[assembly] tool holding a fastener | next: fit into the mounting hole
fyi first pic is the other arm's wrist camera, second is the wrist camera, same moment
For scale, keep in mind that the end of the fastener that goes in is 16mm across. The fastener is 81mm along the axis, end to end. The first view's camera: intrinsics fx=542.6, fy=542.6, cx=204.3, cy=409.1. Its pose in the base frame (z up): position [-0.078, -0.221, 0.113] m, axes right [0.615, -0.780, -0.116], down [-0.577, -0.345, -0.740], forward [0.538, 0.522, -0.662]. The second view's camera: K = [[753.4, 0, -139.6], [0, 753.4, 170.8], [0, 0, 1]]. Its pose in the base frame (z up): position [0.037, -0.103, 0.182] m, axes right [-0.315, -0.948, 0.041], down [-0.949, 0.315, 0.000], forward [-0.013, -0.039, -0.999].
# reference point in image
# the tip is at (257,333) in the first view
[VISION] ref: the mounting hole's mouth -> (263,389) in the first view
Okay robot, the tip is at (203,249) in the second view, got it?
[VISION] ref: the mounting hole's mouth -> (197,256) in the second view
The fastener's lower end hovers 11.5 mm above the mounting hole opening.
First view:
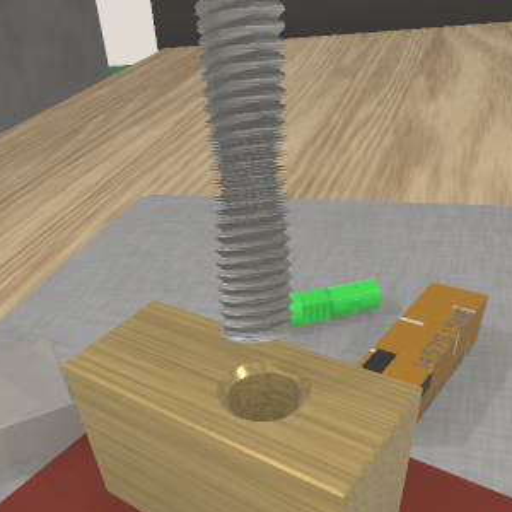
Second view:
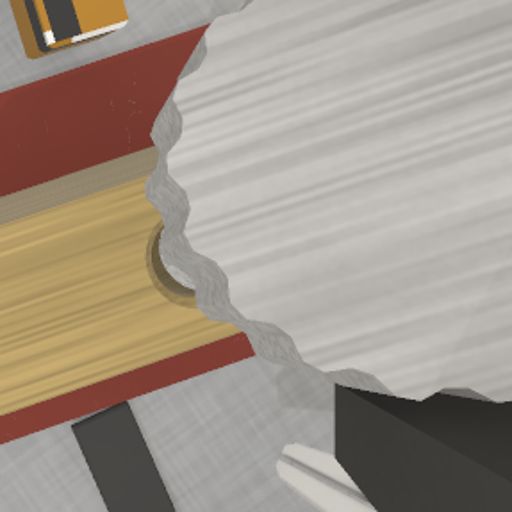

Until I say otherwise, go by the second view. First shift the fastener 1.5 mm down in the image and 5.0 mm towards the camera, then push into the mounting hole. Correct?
No. That move goes the wrong way. Tilt the fastener's rear end 8° down in the image and 17° away from the camera, pivoting on its tip. Move the fastener 1.5 mm down in the image and 5.0 mm away from the camera. Then slide it straight in.
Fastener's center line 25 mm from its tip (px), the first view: (250,211)
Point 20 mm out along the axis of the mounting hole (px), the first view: (258,312)
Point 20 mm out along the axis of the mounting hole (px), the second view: (254,269)
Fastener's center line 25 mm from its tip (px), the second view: (238,233)
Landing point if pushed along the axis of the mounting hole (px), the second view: (174,243)
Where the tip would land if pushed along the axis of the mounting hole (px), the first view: (259,375)
